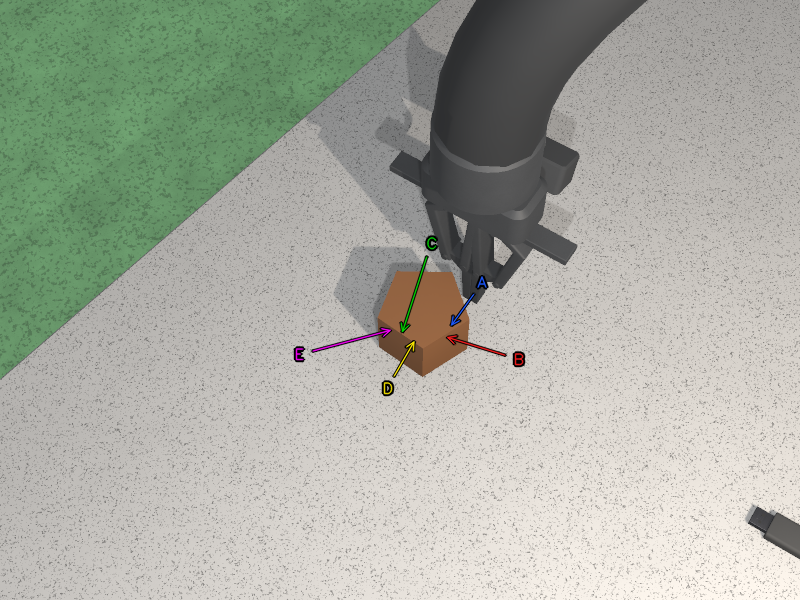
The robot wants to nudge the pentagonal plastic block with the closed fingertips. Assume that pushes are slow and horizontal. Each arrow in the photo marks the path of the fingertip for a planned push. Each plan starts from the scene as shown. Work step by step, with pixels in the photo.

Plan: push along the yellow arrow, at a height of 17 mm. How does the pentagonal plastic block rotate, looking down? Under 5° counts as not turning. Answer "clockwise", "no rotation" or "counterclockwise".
Center of mass: (423, 320)
Path: (394, 376) to (413, 342)
The line of the push goes through the center of mass.
That leaves almost no lever to turn it.
Answer: no rotation

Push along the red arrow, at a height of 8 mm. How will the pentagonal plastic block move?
Center of mass: (423, 320)
Path: (505, 355) to (447, 337)
The line of the push goes through the center of mass.
That leaves almost no lever to turn it.
Answer: It slides along with almost no turn.
